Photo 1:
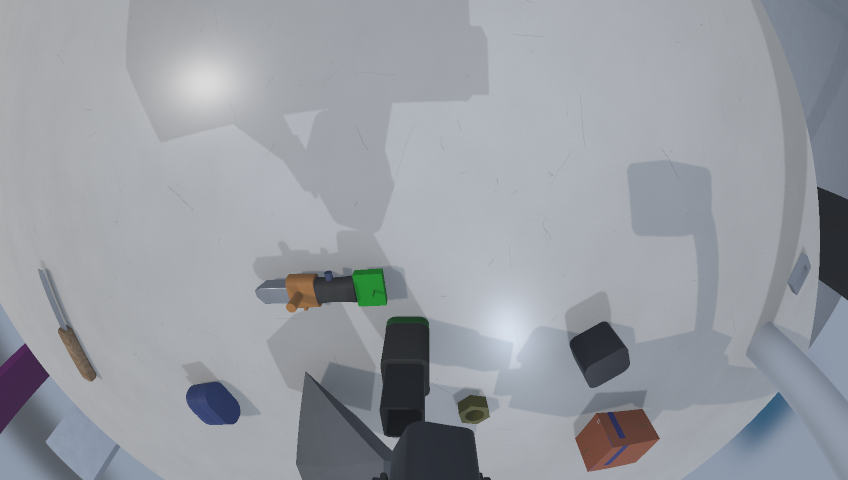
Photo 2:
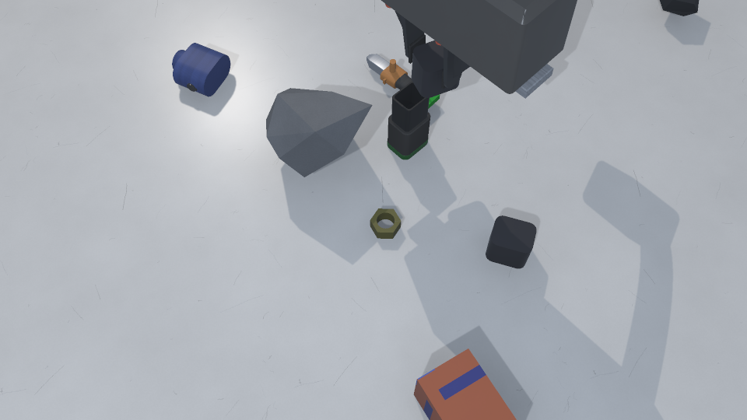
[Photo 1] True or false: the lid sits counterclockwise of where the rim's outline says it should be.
False.
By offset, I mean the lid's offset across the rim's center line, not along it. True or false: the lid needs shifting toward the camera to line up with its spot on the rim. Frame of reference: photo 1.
False
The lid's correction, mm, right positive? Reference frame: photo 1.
-9.1 mm
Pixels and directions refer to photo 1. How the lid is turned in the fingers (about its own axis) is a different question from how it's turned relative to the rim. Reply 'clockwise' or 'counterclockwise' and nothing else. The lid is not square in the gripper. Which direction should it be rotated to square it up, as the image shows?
counterclockwise
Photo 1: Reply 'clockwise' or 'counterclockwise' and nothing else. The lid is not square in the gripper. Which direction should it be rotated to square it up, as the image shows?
counterclockwise
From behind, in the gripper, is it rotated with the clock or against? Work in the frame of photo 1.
with
